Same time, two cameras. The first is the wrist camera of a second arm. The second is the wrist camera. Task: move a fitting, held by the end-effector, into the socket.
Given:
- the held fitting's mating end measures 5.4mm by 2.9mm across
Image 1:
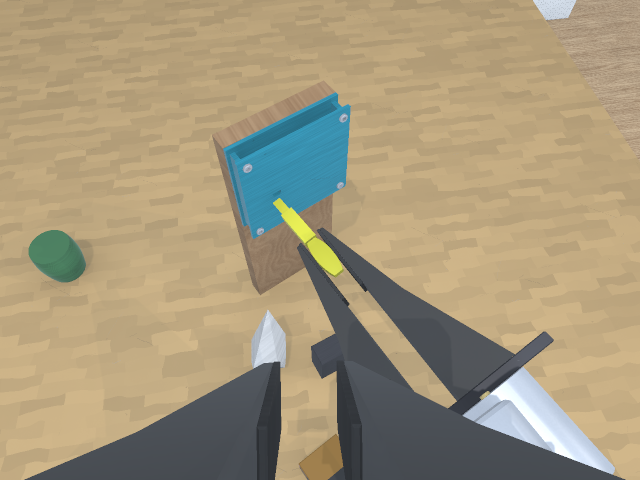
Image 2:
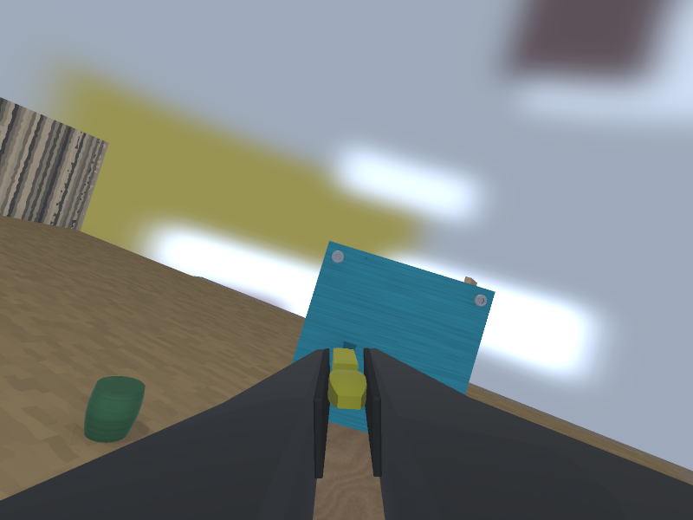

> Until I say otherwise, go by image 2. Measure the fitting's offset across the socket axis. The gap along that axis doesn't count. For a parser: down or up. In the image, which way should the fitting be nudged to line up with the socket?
up
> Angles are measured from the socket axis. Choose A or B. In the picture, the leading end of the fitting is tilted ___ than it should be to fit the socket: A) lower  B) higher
A
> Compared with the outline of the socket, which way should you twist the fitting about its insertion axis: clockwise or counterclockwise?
Twist it clockwise.
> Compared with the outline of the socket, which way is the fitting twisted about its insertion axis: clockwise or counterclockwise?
It's twisted counterclockwise.
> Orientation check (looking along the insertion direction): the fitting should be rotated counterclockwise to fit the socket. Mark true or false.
False
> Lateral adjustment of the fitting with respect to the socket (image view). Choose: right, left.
Right
